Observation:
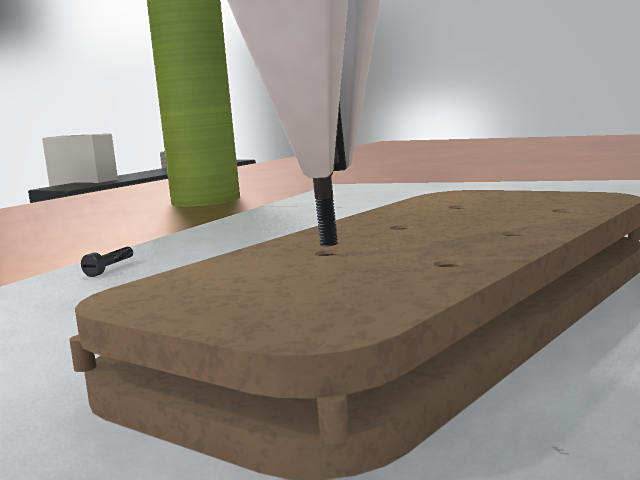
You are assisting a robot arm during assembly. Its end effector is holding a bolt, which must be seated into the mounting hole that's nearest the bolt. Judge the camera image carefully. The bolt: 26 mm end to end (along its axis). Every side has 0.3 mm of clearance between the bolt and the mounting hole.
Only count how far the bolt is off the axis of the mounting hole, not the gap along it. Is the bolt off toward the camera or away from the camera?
toward the camera

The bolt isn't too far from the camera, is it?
No, it isn't.

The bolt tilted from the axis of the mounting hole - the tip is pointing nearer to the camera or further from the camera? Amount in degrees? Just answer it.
4° further
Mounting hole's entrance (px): [327, 252]
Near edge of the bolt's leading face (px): [329, 246]
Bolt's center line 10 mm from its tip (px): [325, 207]
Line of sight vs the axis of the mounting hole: 78°
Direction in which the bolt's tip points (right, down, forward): [0.10, 0.96, 0.26]
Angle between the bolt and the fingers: 5°
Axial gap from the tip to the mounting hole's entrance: 3.2 mm
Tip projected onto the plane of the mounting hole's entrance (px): [330, 255]
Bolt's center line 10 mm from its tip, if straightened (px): [326, 206]
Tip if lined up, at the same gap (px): [326, 241]
